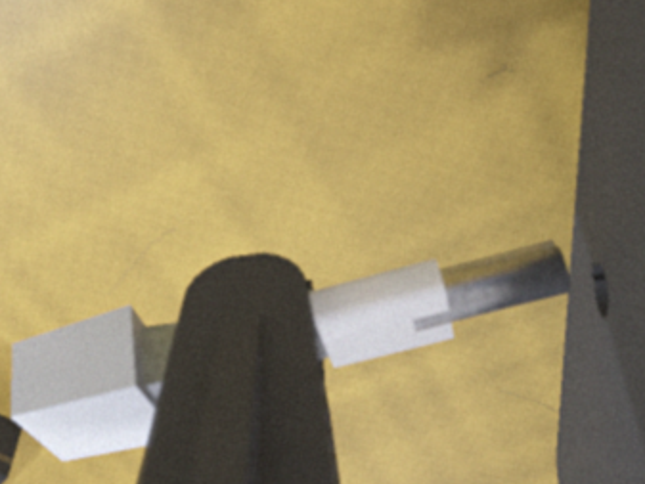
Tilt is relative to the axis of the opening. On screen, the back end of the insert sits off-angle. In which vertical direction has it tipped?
Down

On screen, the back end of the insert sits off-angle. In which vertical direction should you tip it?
Up

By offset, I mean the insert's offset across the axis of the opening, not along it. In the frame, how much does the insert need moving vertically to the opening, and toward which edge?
2 mm, toward the bottom edge

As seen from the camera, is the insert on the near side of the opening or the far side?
near

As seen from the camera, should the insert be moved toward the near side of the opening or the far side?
far
